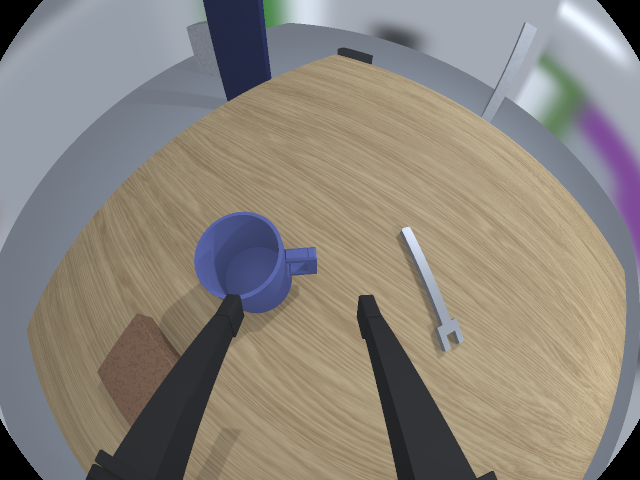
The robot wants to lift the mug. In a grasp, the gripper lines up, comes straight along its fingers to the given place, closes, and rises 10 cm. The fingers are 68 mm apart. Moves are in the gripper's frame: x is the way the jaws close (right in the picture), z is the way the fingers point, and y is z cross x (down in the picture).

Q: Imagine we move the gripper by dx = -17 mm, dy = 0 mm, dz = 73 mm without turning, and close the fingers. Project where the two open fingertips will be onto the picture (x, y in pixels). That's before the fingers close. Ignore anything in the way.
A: (247, 257) and (323, 257)

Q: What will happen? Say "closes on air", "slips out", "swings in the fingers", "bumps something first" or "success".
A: success
